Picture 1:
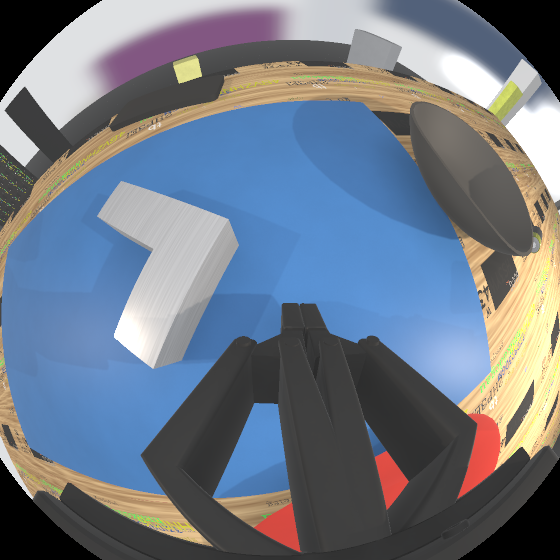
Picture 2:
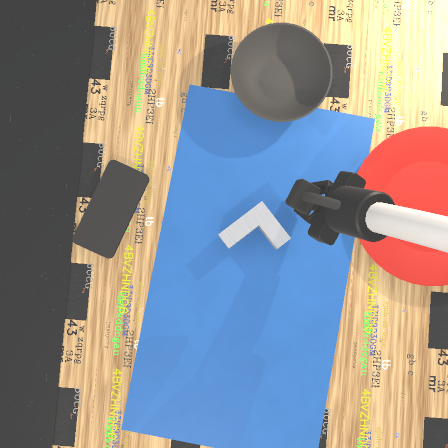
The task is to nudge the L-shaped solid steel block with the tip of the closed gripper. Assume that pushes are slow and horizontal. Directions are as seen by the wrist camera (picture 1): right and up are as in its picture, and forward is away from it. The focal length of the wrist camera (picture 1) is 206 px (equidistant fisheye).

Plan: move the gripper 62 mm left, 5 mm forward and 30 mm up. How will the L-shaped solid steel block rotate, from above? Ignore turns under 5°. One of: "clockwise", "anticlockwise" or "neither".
neither

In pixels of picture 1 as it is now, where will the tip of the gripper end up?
(184, 267)

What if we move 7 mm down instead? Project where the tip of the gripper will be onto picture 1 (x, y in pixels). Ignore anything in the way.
(297, 339)
